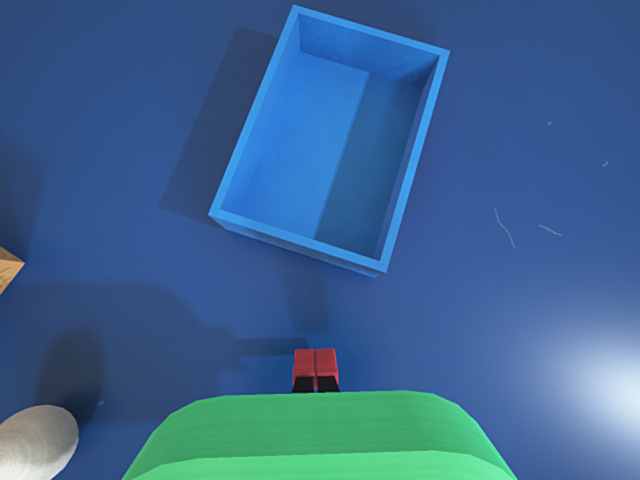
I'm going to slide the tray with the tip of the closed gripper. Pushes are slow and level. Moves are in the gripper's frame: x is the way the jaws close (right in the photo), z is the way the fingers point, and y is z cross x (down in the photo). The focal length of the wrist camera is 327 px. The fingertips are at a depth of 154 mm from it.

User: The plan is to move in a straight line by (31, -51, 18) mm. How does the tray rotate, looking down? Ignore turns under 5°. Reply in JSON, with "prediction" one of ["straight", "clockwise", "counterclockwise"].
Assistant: {"prediction": "counterclockwise"}

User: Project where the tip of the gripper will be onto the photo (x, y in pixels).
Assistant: (375, 242)

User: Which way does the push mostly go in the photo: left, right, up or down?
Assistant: up

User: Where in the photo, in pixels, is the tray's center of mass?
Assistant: (333, 146)
